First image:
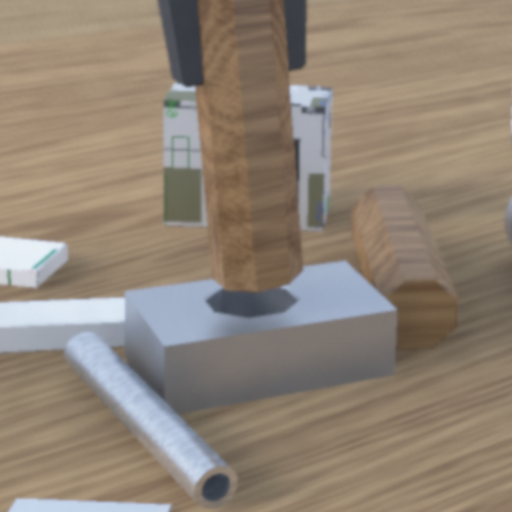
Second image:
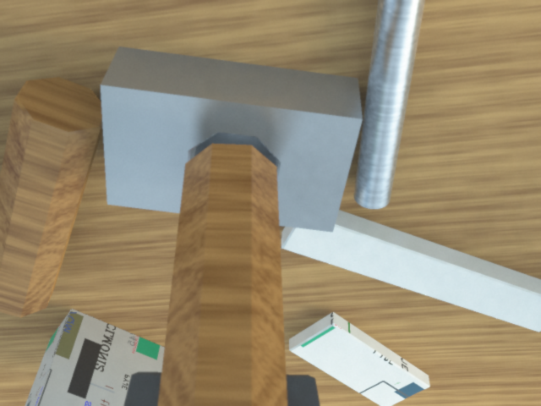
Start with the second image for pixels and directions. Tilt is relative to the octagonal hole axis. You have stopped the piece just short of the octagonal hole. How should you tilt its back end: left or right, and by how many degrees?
Left, 4.4°

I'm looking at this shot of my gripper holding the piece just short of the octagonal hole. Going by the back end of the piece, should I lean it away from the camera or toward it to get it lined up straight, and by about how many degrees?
Toward the camera, 2.6°

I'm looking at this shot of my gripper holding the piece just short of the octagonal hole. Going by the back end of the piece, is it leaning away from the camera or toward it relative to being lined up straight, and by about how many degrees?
Away from the camera, 2.6°

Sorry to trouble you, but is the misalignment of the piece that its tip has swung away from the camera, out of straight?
No

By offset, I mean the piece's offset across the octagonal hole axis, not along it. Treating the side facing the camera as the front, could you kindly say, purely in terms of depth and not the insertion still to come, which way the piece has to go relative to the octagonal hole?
Toward the back

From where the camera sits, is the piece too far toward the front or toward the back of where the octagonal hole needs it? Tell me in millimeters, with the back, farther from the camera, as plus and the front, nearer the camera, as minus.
-5 mm

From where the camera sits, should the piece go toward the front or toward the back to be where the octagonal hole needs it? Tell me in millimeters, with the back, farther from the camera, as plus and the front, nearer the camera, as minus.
+5 mm
